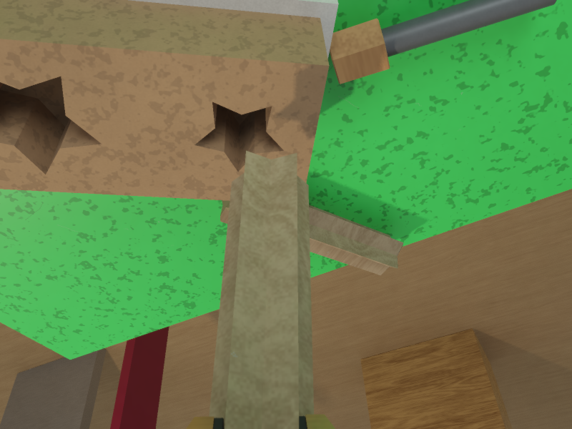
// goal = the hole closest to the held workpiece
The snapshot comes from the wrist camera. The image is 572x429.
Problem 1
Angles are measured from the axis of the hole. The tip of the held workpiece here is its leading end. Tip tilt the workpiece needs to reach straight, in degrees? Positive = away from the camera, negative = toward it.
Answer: +6°
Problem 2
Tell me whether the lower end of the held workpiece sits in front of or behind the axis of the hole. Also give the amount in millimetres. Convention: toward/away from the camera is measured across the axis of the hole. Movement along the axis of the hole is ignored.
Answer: 0 mm
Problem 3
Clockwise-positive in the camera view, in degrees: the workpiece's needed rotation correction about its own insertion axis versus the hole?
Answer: 4°
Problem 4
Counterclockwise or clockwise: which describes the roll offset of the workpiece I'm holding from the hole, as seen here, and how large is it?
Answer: Counterclockwise, 4°.
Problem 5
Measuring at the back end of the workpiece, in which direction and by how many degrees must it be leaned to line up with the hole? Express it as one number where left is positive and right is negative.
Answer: -3°
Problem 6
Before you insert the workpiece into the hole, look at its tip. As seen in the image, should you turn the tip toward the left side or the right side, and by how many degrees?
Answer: The left side, 3 degrees
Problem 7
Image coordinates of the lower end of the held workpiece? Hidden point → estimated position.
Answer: (270, 172)
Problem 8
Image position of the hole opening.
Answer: (240, 136)
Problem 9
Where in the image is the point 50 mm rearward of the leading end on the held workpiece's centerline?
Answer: (265, 315)
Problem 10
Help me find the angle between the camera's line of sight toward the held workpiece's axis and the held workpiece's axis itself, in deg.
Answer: 48 degrees
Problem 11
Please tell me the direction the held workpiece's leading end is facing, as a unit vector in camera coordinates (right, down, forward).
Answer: [0.01, -0.79, 0.61]
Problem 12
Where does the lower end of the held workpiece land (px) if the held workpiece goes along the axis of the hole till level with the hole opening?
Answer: (269, 137)
